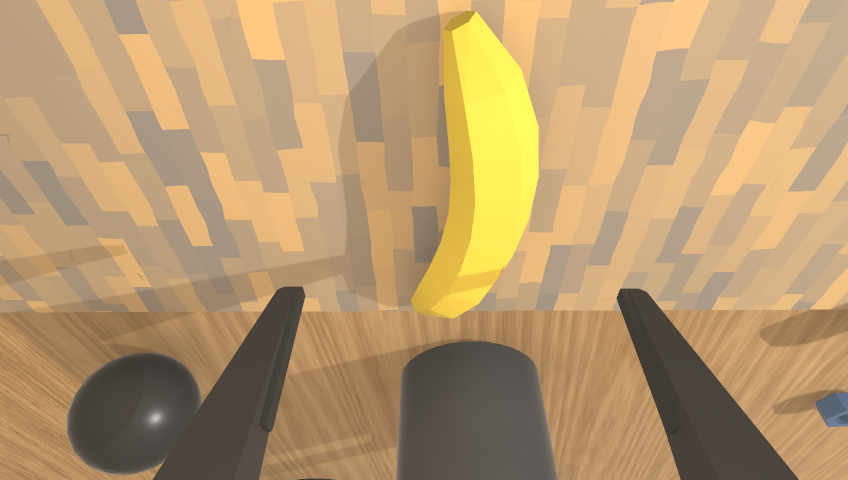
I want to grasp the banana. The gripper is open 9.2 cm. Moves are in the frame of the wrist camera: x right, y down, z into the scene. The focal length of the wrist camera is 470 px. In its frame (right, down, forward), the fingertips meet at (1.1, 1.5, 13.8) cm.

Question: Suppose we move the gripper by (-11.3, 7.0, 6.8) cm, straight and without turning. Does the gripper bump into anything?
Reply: Yes.

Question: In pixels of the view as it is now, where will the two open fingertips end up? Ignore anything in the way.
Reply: (87, 432) and (296, 434)

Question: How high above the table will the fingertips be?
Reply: 3.9 cm

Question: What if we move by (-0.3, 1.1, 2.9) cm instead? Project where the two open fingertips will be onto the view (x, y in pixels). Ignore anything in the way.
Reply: (316, 311) and (574, 313)

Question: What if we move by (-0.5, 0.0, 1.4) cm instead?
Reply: (301, 285) and (585, 287)

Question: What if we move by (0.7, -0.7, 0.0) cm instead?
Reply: (329, 265) and (642, 267)

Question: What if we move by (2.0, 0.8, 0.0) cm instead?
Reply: (373, 316) and (687, 318)

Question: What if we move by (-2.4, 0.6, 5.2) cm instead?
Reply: (276, 290) and (503, 292)
